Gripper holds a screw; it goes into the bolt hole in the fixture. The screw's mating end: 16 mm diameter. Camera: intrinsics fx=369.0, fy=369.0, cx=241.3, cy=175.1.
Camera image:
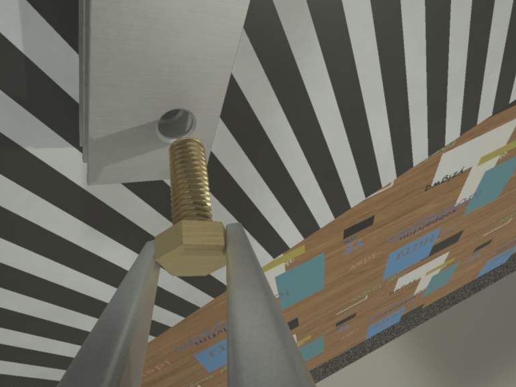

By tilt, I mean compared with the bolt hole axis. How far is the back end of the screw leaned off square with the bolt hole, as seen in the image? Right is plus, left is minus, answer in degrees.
-17°
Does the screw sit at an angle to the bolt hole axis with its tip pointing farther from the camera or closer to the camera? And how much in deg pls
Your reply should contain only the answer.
Closer, 5°
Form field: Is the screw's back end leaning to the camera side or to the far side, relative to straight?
The back end leans 5° to the far side.
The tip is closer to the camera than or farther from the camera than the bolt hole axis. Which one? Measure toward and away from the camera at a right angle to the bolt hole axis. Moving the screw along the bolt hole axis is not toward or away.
Farther
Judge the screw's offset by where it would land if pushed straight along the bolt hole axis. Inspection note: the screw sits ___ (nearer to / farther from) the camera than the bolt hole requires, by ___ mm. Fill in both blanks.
Farther from, 3.5 mm
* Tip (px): x=186, y=147
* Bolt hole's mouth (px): x=176, y=126
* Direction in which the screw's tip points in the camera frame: [-0.15, -0.80, 0.58]
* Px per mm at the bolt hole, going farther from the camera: 1.7
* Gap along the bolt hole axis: 12.4 mm
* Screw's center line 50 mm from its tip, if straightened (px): x=229, y=232
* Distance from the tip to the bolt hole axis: 3.5 mm
